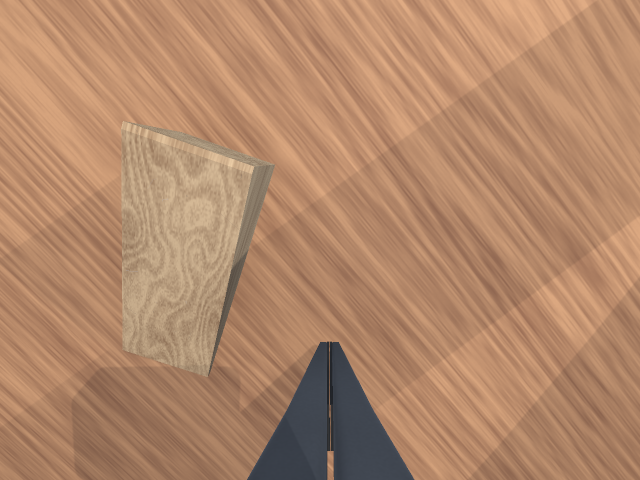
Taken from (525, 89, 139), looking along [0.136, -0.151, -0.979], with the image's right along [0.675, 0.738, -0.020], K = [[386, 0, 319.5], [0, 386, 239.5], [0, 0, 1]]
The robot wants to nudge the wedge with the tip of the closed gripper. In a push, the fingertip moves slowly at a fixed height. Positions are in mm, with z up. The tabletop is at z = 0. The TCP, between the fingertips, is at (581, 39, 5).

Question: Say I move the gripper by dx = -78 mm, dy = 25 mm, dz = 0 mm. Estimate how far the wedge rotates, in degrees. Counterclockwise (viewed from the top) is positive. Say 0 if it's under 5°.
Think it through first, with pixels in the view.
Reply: The push goes from (329, 359) to (229, 159).
In the view, it goes mostly up.
The center of mass is at (193, 236). Projected to the push's height, it's at (200, 232).
The push's line passes right of the center of mass.
Pushing up, right of the center of mass, turns it counterclockwise.
Answer: 27
